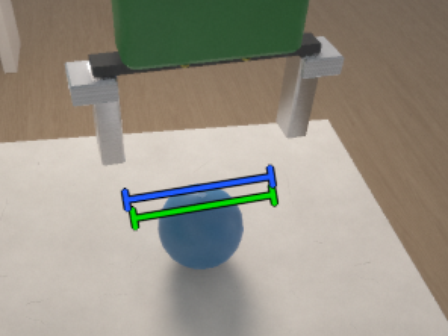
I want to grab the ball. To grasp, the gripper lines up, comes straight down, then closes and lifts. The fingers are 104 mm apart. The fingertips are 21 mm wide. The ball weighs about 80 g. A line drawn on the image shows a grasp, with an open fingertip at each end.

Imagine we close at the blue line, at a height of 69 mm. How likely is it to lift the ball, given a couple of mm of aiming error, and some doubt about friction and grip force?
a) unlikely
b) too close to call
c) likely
a
